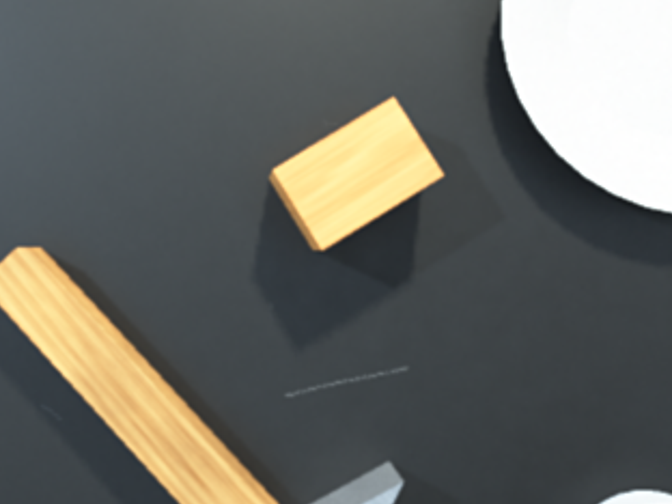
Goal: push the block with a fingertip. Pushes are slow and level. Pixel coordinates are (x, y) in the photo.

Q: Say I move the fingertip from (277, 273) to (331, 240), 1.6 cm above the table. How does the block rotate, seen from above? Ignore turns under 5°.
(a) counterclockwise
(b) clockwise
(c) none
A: a
